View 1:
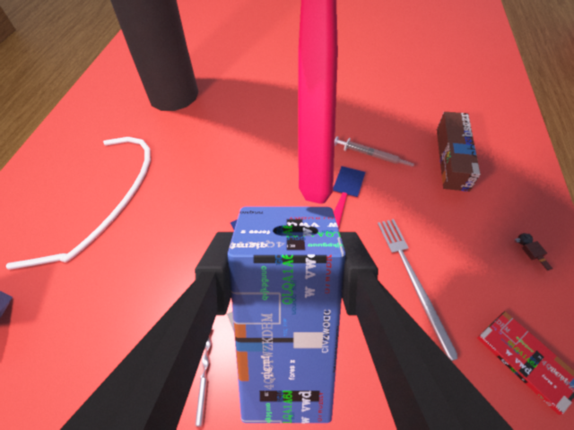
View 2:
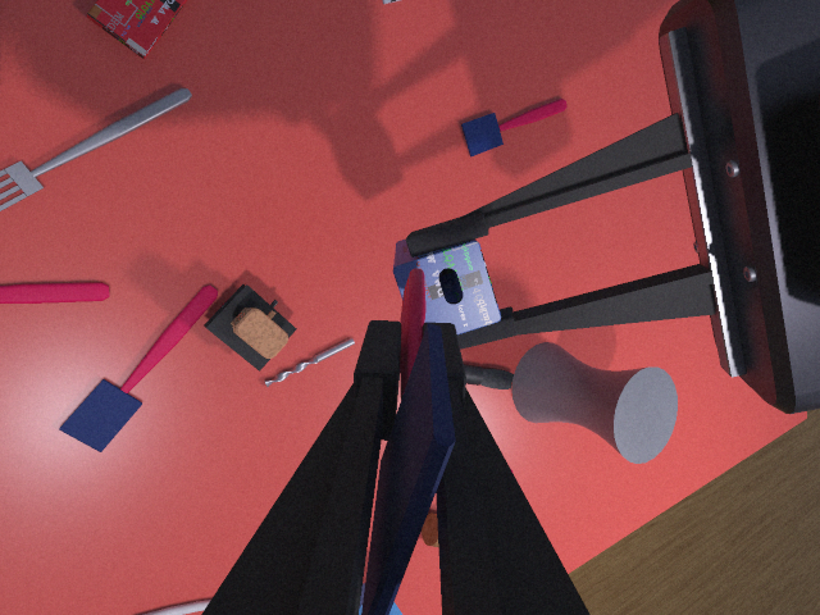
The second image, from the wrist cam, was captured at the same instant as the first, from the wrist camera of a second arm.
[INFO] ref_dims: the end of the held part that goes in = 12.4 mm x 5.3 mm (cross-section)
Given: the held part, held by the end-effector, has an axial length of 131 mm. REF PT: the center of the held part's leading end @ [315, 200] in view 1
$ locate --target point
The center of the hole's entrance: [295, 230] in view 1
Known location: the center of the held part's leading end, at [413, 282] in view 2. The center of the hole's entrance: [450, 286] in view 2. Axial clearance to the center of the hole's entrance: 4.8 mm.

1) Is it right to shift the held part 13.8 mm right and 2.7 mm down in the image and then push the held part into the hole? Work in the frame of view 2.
No. Twist the held part 36 degrees counterclockwise, as seen from its rear end. Then make that move, and push it straight in.

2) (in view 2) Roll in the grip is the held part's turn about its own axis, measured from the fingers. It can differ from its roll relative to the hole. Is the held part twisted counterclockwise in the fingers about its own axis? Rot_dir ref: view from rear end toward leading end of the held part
no
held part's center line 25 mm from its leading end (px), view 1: [316, 124]
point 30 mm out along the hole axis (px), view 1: [296, 133]
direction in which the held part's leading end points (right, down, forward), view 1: [0.02, 0.92, 0.39]
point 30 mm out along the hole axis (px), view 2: [459, 307]
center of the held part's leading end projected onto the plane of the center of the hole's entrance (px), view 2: [413, 279]
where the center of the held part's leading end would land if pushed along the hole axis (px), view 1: [314, 213]

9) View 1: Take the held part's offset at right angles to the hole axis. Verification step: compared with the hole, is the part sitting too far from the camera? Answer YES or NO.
YES
